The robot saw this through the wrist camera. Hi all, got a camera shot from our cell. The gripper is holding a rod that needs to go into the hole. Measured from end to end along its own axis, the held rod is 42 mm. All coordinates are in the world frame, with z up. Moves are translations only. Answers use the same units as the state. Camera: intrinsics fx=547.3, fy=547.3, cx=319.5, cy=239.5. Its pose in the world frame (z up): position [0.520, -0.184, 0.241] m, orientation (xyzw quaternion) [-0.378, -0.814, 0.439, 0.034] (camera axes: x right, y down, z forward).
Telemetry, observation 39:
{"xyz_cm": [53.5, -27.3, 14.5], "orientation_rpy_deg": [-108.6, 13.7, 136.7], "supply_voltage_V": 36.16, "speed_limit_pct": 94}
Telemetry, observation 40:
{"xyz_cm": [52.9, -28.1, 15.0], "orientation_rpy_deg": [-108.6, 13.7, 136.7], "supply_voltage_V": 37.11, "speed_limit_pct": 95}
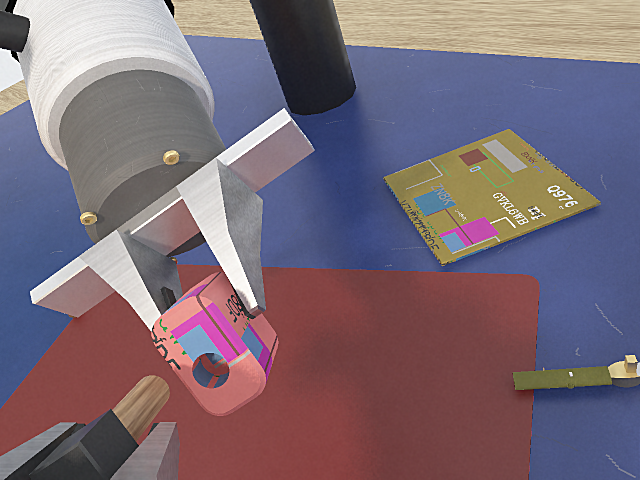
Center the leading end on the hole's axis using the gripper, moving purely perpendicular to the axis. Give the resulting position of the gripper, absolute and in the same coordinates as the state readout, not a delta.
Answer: [52.0, -27.3, 14.8]
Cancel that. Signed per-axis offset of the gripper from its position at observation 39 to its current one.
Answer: [-0.6, -0.8, 0.5]
